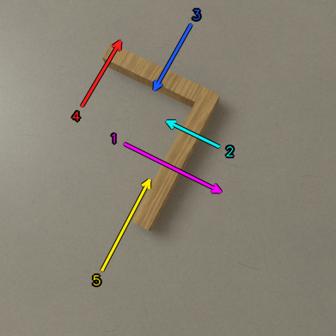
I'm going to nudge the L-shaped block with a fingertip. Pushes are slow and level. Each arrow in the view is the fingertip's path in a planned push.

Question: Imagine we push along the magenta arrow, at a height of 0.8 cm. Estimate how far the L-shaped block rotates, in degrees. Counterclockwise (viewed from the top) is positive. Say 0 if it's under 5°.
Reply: 35
